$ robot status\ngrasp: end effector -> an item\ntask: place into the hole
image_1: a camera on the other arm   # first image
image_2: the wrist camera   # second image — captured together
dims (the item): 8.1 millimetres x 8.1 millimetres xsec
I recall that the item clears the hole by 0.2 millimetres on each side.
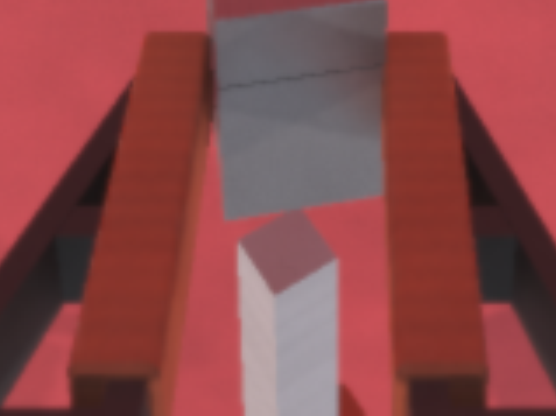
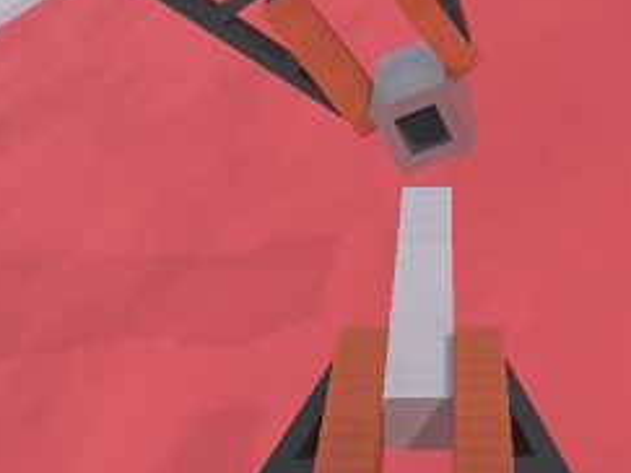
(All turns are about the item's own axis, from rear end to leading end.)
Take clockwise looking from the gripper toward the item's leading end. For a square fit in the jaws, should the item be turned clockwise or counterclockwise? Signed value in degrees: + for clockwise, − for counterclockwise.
0
